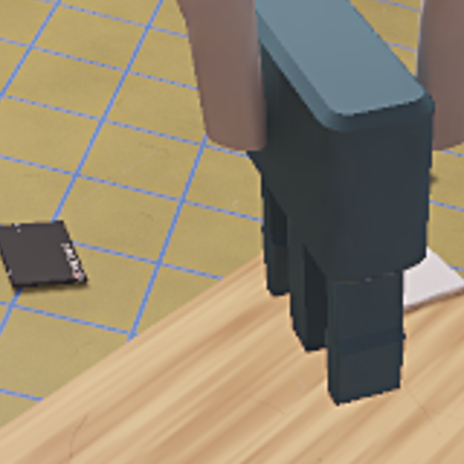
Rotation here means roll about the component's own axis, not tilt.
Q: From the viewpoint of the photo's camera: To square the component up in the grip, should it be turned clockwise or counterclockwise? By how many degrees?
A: 21.9° clockwise

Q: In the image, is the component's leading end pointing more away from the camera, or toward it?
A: away

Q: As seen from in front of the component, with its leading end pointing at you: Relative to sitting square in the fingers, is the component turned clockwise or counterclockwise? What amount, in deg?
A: 21.9° clockwise

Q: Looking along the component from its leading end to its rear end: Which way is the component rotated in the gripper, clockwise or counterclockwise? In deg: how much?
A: 21.9° clockwise
